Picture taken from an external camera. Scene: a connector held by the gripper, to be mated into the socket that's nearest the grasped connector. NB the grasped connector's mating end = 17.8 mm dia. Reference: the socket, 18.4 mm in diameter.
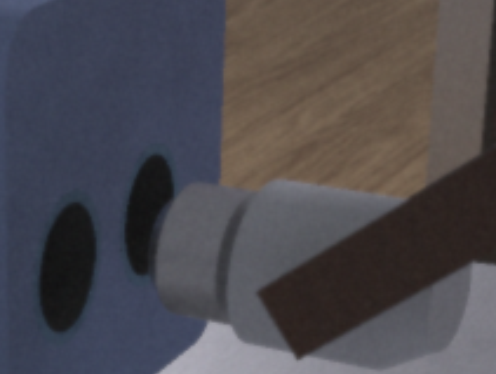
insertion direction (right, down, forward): [-0.86, -0.18, 0.48]
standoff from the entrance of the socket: 15.3 mm
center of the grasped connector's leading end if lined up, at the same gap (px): x=169, y=281
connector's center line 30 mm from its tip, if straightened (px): x=388, y=272
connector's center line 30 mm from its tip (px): x=380, y=283
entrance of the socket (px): x=68, y=268
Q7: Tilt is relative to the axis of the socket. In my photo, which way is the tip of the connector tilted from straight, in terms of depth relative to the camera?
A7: Away from the camera
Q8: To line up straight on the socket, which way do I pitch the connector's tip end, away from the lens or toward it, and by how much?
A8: Toward the lens, 4.3°
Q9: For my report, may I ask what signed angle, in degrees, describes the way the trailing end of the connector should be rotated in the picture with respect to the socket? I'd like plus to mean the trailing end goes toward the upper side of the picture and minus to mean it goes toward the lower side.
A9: +2.7°
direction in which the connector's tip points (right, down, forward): [-0.81, -0.23, 0.54]
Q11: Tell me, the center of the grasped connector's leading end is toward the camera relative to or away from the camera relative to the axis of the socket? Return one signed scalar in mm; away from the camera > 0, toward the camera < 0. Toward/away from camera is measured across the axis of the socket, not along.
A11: -1.9
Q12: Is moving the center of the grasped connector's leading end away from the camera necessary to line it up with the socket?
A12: yes
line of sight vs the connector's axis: 63.9°
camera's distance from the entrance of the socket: 28.5 cm
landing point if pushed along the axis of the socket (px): x=67, y=232
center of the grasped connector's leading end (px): x=170, y=245
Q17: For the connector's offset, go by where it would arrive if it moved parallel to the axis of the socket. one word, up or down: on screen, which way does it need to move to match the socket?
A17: down
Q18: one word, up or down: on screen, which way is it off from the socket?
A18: up
